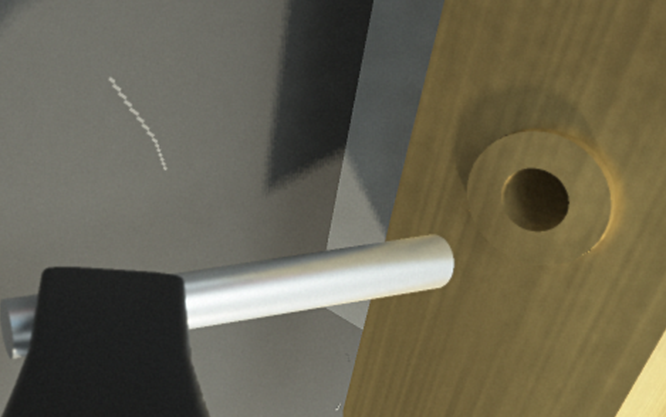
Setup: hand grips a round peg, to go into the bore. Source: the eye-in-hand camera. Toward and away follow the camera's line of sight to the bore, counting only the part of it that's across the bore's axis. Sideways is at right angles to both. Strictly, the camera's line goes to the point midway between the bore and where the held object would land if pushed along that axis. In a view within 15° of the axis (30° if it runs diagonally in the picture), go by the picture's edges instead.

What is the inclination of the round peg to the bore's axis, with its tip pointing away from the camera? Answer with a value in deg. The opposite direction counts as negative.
-6
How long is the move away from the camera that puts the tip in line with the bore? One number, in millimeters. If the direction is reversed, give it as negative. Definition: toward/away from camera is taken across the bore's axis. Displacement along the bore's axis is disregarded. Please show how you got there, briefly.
Tip at (434, 261), bore at (533, 200)
Gap along the axis ≈ 9.2 mm
Pushed straight in, it lands at (474, 236)
Its miss has a component of 69.6 px away from the camera
Scale that way ≈ 6.54 px/mm
Offset = 69.6 / 6.54 = 10.6 mm
So: -10.6
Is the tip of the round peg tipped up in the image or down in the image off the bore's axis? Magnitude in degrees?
Down, 19°
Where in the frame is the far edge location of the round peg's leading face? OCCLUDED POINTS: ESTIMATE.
(418, 272)
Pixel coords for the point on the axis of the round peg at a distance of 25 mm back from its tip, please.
(274, 286)
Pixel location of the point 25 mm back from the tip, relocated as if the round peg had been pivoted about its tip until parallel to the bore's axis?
(311, 336)
